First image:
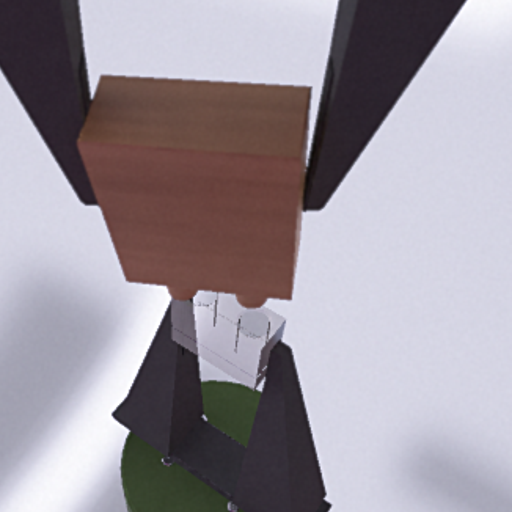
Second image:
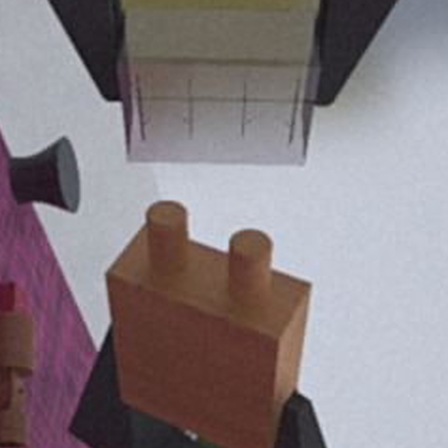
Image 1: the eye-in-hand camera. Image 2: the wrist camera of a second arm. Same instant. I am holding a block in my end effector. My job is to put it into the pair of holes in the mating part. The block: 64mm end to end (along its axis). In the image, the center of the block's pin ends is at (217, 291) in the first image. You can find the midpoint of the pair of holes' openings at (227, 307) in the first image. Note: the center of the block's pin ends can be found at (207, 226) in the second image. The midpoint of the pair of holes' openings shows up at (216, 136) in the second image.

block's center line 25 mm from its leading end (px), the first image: (210, 237)
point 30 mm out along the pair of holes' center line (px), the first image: (234, 236)
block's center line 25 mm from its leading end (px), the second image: (207, 309)
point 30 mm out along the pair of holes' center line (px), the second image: (214, 232)
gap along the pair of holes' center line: 17 mm
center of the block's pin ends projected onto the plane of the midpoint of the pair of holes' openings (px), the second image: (208, 171)
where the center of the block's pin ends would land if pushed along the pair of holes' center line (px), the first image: (215, 327)
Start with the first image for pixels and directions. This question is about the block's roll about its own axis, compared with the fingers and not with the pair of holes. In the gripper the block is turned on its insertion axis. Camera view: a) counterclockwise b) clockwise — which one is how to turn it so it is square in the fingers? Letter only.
a
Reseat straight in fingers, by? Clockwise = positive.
-9.1°
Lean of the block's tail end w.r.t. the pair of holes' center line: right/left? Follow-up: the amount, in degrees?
5.4° left
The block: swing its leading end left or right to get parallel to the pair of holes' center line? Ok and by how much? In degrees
5.4° left
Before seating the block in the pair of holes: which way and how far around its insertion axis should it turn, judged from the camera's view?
clockwise 25.4°
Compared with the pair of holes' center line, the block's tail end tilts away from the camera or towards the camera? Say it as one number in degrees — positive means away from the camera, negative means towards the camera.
-7.9
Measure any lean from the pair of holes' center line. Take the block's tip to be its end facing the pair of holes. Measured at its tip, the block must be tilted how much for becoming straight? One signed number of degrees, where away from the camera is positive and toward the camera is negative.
-7.9°
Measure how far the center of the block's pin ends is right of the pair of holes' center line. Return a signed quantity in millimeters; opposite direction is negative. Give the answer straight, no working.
-3
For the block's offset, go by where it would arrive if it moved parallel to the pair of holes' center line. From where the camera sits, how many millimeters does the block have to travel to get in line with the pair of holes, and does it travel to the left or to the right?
3 mm, to the right
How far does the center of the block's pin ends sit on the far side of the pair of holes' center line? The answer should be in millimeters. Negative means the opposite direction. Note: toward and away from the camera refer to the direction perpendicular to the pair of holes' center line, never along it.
-8
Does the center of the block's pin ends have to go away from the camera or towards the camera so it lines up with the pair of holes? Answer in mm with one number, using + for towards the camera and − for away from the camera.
-8
